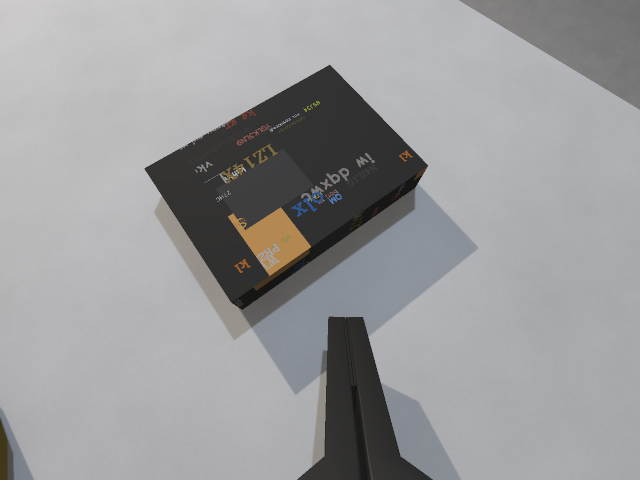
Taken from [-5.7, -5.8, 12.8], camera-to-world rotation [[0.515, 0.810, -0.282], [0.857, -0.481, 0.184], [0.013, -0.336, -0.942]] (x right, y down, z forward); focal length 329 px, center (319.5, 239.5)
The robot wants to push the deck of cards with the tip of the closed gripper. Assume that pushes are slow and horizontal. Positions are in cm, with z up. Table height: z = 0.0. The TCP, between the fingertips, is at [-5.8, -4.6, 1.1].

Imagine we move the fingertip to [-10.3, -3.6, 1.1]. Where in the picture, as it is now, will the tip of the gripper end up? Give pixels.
[303, 219]

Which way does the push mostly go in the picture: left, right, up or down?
up

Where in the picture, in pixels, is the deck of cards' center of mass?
[289, 178]

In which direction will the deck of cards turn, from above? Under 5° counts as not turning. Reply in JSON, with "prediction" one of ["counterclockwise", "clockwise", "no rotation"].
{"prediction": "no rotation"}
